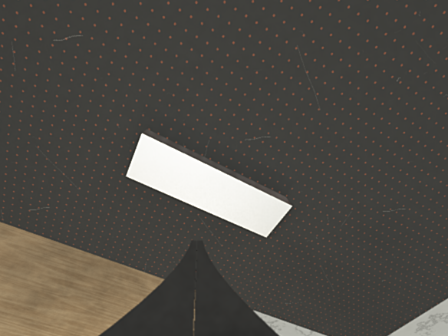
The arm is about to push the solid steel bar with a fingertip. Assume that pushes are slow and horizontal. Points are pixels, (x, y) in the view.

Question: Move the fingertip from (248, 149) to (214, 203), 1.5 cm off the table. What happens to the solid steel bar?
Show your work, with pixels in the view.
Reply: In the view, it goes mostly down.
The center of mass is at (211, 187).
The push's line passes right of the center of mass.
Pushing down, right of the center of mass, turns it clockwise.
Answer: It slides, and turns clockwise by about 25° (seen from above).
